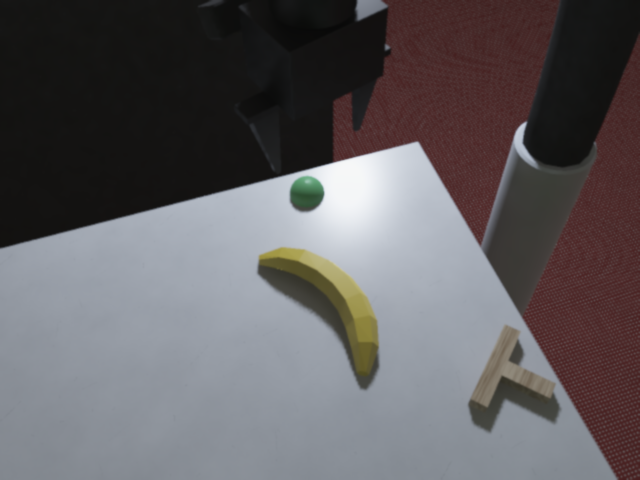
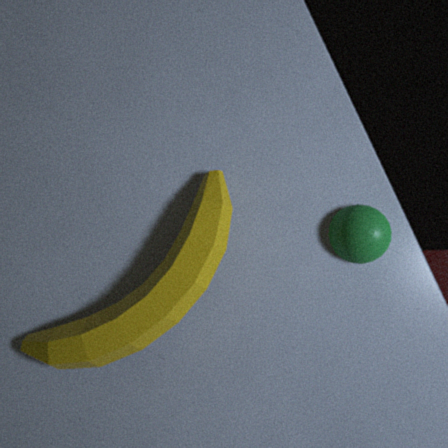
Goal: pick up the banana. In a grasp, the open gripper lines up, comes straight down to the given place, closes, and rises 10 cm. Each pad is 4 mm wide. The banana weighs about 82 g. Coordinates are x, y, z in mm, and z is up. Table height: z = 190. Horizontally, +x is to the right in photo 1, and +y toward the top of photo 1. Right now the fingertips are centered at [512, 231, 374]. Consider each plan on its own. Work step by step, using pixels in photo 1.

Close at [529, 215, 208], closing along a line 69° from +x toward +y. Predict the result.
Open fingertips: [327, 315] and [352, 256]
Their height above the table: 18 mm
Way in: clear.
The fingers overlap it by 10 mm from their tips.
They meet a corner or a slope.
That's too steep for friction to hold.
Answer: It slips out of the fingers as they lift.

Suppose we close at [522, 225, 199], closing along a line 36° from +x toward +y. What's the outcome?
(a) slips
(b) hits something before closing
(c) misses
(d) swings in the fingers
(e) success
Open fingertips: [302, 299] and [360, 263]
Their height above the table: 9 mm
Way in: clear.
The fingers overlap it by 19 mm from their tips.
Width at the pads: 32 mm
Once gripped, the pads press on it about 10° from head-on.
Weight: about 82 g
Center of mass: [331, 292], 13 mm horizontally from the middle of where it's gripped
The pads can hold that.
Answer: e
